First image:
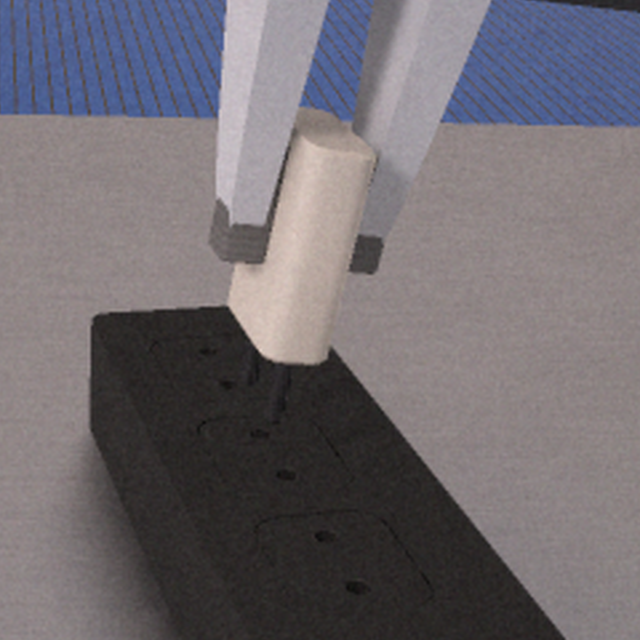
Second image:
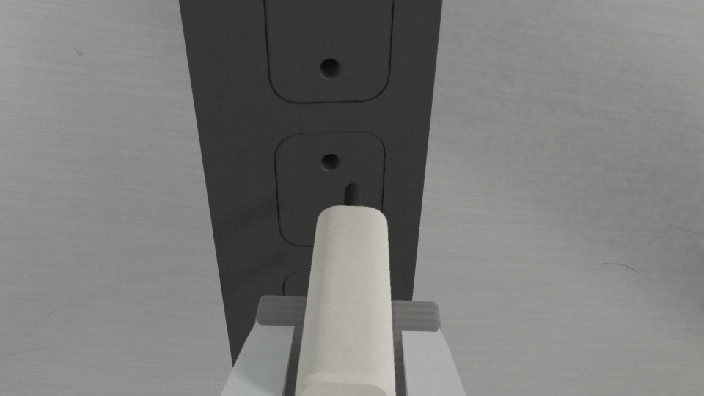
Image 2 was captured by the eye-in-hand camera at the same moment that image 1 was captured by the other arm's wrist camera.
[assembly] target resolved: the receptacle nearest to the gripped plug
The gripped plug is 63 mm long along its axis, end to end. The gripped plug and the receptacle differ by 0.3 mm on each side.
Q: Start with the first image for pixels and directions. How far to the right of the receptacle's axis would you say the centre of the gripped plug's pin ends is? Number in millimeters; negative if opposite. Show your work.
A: Tip at (259, 400), receptacle at (273, 453)
Gap along the axis ≈ 13.8 mm
Pushed straight in, it lands at (254, 454)
Its miss has a component of 18.3 px to the left
Scale that way ≈ 4.38 px/mm
Offset = 18.3 / 4.38 = 4.2 mm
Answer: -4.2

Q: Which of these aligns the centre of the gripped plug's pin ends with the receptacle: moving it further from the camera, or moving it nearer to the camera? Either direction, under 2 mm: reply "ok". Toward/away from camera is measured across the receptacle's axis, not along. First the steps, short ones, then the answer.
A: The first image: tip at (259, 400), receptacle at (273, 453)
The second image: tip at (352, 220), receptacle at (330, 192)
Let g be the gap along the axis, d the offset away from the first image's camera, and s the offset to the right in the first image
s ≈ -4.2 mm
In the first image it looks 11.3 mm out along the axis: 0.87 g + 0.49 d = 11.3
In the second image it looks 4.4 mm across the axis (right is positive): -0.46 d - 0.89 s = 4.4
Solving: g = 13.8 mm, d = -1.4 mm
Answer: ok

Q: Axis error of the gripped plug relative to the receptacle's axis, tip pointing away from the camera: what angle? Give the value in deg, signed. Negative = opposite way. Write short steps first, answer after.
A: If it were straight, the gripped plug would be seen about 63° from end-on
It's seen about 66° from end-on
Its tail end leans 66 - 63 = 3° further from the camera, so its tip points nearer to the camera
Answer: -3

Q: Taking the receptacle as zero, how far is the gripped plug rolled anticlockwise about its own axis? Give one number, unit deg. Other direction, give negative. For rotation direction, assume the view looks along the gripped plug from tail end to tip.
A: -1

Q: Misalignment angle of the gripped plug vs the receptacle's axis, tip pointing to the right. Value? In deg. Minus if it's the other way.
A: -7

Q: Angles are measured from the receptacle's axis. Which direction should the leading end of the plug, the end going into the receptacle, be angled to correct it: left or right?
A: right

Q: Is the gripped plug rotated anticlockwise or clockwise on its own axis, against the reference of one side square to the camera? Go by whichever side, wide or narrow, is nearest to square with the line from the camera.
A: anticlockwise

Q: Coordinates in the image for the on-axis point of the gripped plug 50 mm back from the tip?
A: (308, 187)

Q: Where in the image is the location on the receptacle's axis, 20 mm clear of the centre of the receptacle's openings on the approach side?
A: (280, 374)

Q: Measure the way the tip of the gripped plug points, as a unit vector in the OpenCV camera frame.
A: [-0.18, 0.88, 0.45]

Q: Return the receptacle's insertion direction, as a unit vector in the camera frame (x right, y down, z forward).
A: [-0.05, 0.87, 0.49]

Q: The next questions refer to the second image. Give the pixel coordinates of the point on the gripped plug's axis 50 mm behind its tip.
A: (345, 381)

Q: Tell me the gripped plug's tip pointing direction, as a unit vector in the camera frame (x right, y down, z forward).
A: [0.02, -0.55, 0.83]

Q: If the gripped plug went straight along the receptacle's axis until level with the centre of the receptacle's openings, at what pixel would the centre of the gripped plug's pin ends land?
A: (346, 191)
